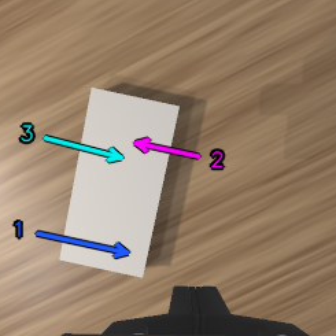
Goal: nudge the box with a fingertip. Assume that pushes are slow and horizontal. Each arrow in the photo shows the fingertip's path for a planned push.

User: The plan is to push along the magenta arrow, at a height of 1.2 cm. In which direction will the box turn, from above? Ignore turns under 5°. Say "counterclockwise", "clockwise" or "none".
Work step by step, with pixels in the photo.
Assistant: The push goes from [198, 156] to [136, 143].
In the photo, it goes mostly left.
The center of mass is at [120, 183].
The push's line passes above the center of mass.
Pushing left, above the center of mass, turns it counterclockwise.
Answer: counterclockwise
